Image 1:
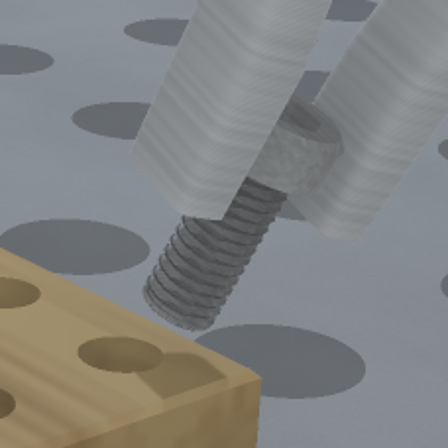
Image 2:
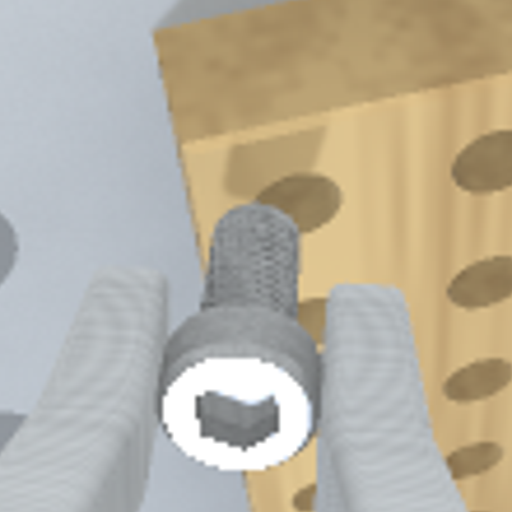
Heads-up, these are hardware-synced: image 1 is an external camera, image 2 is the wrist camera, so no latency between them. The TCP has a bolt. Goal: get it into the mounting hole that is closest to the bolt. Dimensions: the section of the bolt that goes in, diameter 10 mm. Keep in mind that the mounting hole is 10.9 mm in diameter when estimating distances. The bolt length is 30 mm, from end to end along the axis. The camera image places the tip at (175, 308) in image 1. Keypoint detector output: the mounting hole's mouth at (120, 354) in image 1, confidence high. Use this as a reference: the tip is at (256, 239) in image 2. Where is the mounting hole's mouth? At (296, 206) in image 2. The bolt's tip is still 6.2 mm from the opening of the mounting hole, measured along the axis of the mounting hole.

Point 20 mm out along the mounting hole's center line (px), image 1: (128, 204)
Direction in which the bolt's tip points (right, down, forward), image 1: [-0.40, 0.82, 0.40]
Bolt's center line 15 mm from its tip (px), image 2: (247, 320)
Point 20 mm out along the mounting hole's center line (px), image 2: (339, 347)
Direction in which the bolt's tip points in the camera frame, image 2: [0.11, -0.62, 0.78]
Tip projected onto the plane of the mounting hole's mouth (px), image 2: (244, 197)
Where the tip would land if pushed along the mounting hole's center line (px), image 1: (173, 353)
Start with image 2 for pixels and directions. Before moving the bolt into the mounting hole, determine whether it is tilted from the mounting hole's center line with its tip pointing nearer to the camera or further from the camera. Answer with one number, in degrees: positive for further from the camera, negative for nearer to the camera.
21
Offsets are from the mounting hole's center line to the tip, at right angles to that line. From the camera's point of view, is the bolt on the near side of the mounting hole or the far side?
The near side.
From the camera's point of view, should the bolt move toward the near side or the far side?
Toward the far side.
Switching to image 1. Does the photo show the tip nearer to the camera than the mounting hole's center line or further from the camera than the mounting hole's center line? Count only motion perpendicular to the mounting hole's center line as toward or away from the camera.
Further
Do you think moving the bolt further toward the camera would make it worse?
No
